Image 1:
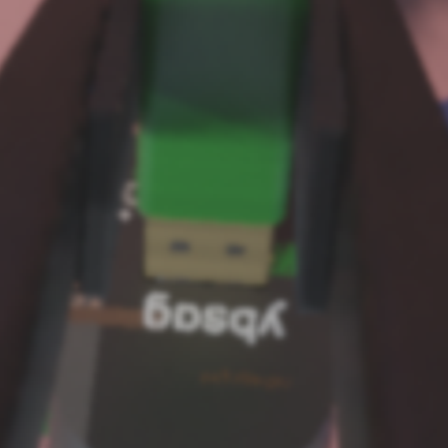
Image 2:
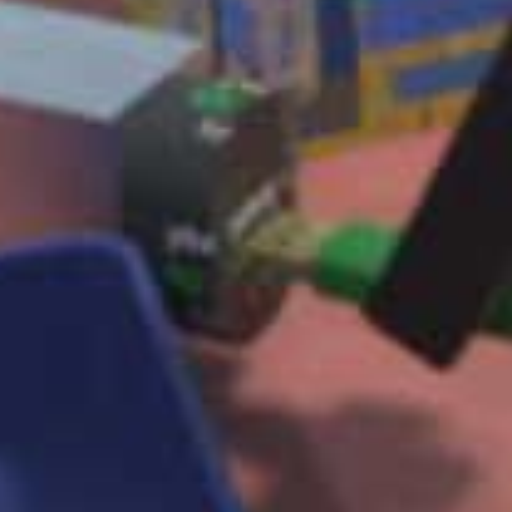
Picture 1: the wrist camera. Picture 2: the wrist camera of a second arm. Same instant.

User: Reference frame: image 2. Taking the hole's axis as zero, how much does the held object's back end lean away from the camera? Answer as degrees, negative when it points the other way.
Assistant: 0.2
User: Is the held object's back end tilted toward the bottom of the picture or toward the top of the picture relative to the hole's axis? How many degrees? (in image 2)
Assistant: Up, 0.3°
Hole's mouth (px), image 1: (207, 262)
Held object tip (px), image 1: (207, 262)
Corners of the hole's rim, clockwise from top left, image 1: (146, 236), (271, 245), (269, 289), (141, 280)
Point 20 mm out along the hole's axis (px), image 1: (217, 140)
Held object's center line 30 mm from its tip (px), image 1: (220, 70)
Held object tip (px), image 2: (260, 239)
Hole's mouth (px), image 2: (258, 239)
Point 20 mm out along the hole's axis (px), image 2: (377, 267)
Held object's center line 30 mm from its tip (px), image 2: (440, 281)
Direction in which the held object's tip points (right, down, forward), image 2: [-0.88, -0.17, 0.45]
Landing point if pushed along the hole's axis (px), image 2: (258, 239)
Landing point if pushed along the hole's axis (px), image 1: (207, 263)
